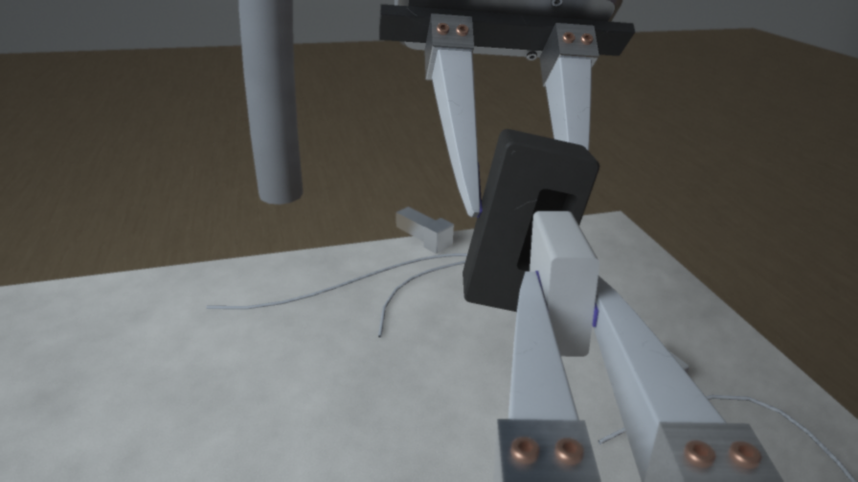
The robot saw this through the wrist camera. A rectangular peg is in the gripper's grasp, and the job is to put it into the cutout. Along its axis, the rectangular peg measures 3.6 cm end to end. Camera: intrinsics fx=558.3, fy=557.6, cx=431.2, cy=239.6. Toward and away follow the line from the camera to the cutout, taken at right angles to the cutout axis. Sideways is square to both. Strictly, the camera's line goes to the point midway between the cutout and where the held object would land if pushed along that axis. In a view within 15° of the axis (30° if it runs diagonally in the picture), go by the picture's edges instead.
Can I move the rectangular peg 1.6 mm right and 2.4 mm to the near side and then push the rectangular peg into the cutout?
No. Roll the rectangular peg 13° clockwise, as seen from its tail end. Then make that move, and slide it straight in.
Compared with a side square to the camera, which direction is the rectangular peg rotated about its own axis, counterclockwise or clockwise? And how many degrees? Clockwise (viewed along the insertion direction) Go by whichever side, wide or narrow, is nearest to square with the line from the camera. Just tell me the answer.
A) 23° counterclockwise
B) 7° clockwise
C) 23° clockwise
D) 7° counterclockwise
C
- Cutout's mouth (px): (546, 233)
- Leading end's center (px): (550, 255)
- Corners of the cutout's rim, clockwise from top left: (540, 187), (578, 195), (551, 276), (515, 269)
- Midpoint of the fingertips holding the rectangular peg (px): (558, 278)
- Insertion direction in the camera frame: [0.02, -0.40, 0.91]
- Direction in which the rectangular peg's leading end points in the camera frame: [0.04, -0.39, 0.92]
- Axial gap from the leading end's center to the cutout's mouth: 12.3 mm
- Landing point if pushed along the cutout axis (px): (544, 240)
